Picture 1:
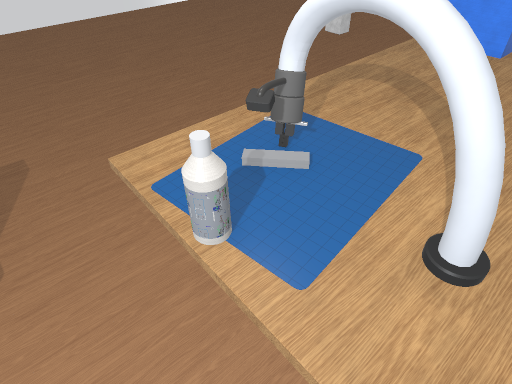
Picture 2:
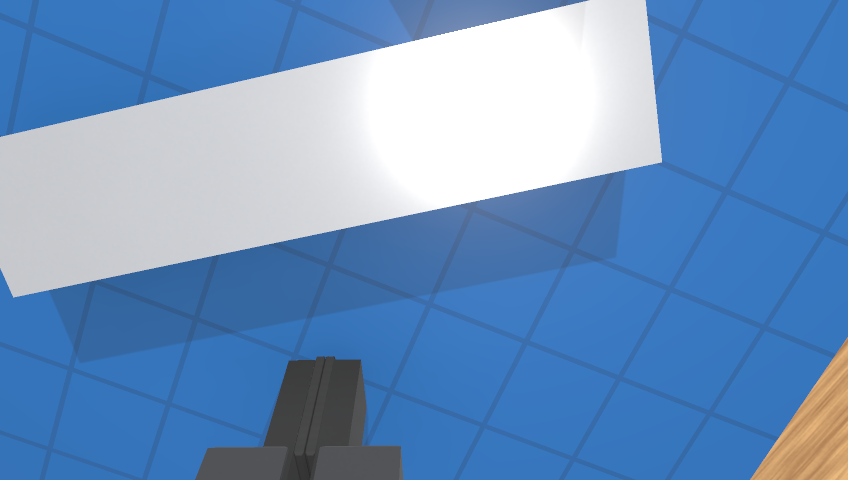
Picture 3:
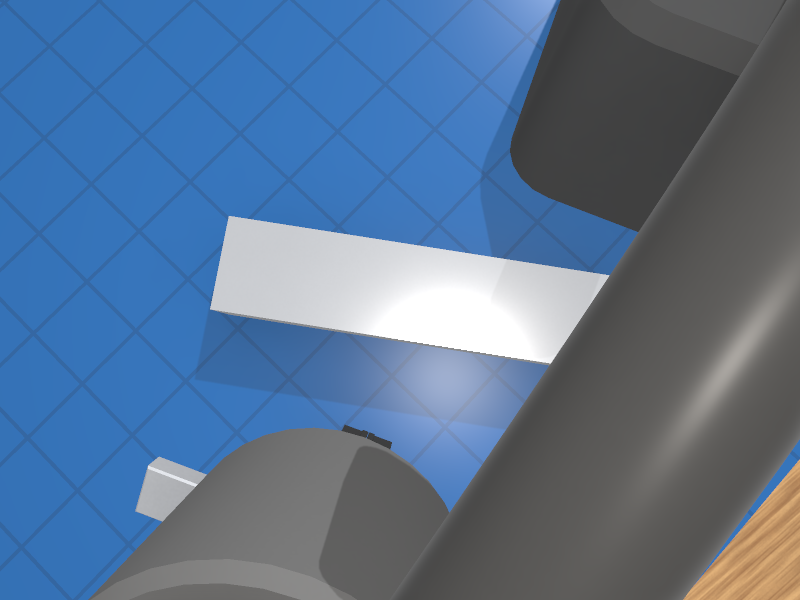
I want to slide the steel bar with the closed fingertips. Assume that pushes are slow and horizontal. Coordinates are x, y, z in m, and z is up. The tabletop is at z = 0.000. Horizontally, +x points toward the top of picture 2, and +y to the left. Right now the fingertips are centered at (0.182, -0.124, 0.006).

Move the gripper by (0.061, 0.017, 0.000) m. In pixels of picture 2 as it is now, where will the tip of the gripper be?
(240, 137)

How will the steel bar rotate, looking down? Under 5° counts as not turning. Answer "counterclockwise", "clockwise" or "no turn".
clockwise
